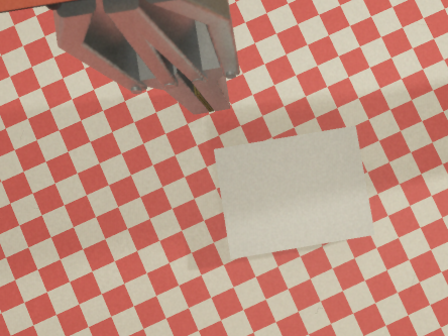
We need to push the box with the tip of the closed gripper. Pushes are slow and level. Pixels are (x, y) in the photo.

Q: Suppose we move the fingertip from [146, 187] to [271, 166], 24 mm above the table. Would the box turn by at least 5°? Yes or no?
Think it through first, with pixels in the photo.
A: In the photo, it goes mostly right.
The center of mass is at [295, 194].
The push's line passes above the center of mass.
Pushing right, above the center of mass, turns it clockwise.
Answer: Yes
